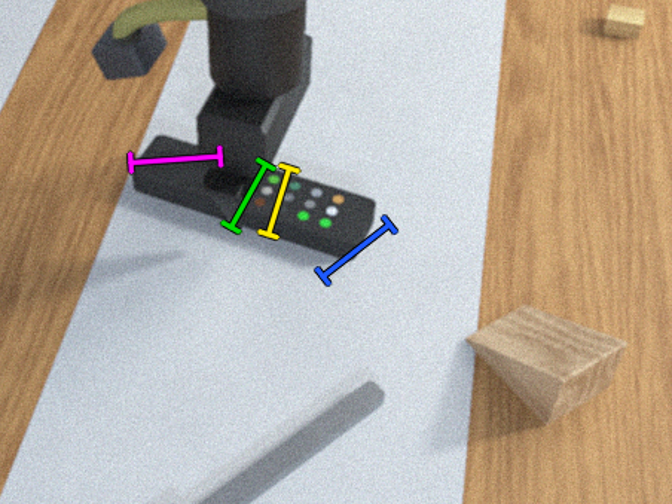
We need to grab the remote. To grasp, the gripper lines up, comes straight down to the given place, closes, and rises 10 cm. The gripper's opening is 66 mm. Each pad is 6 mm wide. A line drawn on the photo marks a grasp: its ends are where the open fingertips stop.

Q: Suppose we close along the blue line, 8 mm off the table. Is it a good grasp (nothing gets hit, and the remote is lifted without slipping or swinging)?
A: No
